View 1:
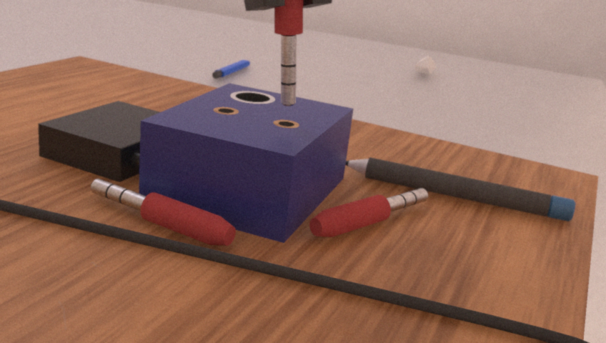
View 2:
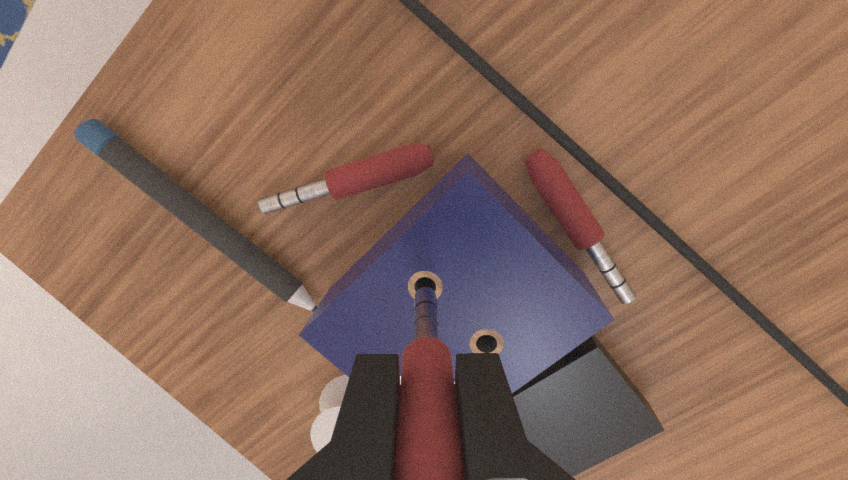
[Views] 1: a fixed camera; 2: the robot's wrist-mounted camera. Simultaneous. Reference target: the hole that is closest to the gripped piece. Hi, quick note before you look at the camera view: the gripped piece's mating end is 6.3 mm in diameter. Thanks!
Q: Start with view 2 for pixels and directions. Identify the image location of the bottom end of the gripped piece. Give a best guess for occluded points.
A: [425, 294]
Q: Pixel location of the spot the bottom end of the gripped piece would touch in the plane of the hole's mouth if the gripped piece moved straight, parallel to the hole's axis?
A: [427, 281]
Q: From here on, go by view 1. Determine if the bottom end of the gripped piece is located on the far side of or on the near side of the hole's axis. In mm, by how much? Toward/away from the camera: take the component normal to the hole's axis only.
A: Near side, 2.0 mm
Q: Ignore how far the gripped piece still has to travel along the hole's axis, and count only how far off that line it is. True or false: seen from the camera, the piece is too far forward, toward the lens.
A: True
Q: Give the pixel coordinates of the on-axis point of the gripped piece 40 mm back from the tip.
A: [288, 7]
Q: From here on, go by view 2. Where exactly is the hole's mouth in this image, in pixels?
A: [425, 286]
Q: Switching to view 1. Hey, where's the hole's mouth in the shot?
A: [286, 123]
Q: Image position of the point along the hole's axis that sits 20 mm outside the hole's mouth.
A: [291, 78]
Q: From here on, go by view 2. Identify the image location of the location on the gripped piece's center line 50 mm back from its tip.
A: [428, 423]
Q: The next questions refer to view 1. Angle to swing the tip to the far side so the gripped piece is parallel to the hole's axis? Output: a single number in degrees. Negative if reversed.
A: -0.2
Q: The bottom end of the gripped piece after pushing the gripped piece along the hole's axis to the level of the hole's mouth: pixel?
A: [286, 125]
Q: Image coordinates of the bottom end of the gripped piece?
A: [288, 104]
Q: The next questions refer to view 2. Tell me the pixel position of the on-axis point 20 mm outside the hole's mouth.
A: [419, 318]
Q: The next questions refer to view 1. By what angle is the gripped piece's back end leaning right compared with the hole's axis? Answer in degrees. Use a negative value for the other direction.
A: -5.6
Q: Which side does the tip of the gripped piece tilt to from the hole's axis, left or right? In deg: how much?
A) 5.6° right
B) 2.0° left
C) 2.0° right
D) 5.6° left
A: A
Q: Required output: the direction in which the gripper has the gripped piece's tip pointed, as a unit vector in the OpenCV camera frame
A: [-0.01, 0.93, 0.37]
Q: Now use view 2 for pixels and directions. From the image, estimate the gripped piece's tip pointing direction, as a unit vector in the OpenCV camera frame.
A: [-0.01, -0.37, 0.93]
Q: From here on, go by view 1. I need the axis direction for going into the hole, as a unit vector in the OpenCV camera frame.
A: [-0.11, 0.93, 0.36]
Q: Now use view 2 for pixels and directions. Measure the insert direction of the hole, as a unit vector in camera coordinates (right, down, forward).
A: [0.08, -0.34, 0.94]
